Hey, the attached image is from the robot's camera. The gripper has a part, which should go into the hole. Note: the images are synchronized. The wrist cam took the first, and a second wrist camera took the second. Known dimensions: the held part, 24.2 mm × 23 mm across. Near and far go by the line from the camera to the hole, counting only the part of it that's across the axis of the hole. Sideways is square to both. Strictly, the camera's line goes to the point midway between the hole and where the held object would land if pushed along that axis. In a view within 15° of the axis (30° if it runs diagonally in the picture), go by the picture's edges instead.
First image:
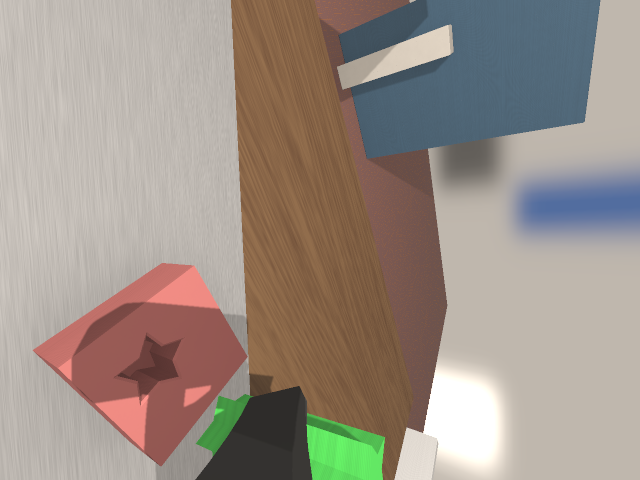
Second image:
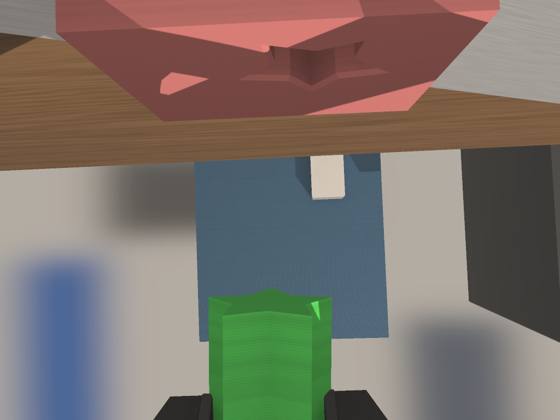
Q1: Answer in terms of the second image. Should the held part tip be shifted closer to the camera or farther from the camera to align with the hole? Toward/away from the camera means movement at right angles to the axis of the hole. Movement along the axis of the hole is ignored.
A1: farther

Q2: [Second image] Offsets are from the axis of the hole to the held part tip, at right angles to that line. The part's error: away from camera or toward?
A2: Toward the camera.

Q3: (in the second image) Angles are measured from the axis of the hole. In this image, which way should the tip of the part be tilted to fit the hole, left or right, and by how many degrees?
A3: Left, 2 degrees

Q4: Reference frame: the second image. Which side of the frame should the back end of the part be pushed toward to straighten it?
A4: Right

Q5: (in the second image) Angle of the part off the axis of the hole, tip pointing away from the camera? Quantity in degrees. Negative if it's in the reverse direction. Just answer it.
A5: -5

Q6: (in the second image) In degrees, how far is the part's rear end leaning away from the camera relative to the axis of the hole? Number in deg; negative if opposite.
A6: 5
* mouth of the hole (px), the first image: (155, 365)
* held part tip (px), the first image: (224, 425)
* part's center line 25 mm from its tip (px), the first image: (280, 447)
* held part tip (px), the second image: (269, 301)
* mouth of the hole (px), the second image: (314, 68)
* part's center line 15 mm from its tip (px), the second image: (269, 380)
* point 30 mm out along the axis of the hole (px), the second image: (320, 216)
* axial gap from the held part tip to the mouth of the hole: 45.8 mm
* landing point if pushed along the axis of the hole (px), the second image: (260, 62)
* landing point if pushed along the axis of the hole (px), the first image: (158, 390)

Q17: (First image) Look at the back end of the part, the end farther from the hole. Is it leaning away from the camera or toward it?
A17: Away

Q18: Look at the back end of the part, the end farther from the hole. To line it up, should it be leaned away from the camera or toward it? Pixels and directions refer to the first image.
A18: Toward it
